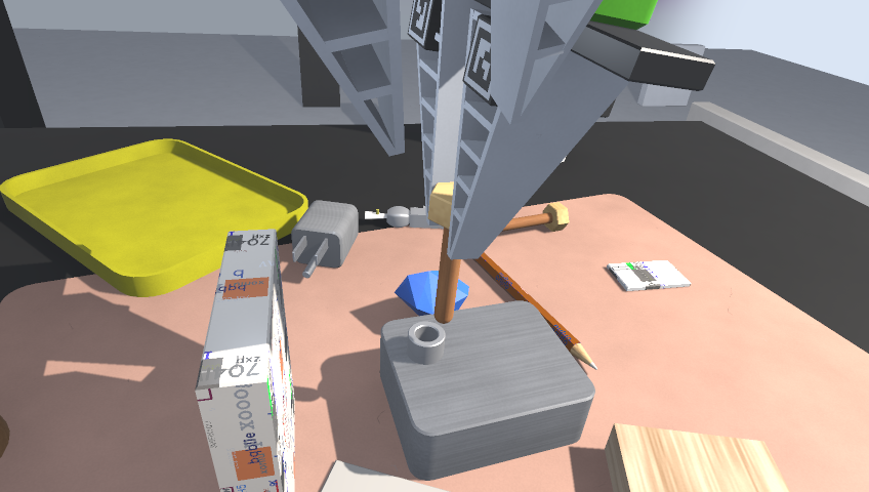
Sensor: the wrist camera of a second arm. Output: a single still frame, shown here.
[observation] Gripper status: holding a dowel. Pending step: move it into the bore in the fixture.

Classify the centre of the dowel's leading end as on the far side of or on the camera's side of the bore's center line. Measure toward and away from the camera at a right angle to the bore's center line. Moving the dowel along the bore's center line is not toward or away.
camera's side
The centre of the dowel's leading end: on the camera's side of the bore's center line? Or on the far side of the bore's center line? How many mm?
5.6 mm to the camera's side
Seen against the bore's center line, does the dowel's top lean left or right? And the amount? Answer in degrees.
1° right
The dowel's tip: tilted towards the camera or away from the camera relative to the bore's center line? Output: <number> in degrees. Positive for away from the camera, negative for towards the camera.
-2
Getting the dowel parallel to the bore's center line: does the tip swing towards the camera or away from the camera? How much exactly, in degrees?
2° away
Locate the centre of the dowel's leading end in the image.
(442, 321)
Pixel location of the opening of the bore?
(426, 333)
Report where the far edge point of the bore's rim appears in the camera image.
(427, 325)
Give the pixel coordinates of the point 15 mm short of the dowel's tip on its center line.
(446, 289)
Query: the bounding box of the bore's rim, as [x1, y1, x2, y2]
[415, 325, 438, 341]
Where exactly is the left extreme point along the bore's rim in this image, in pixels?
(415, 332)
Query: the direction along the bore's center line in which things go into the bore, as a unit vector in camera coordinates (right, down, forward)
[-0.07, 0.85, 0.53]
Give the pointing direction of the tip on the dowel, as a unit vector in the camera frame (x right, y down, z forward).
[-0.10, 0.86, 0.50]
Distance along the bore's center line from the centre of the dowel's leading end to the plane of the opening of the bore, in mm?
11.6 mm
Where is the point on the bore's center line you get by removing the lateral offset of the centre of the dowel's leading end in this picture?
(428, 311)
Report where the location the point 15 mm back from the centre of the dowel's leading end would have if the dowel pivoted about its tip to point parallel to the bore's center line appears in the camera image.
(445, 290)
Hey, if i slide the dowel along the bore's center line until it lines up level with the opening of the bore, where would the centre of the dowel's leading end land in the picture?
(440, 343)
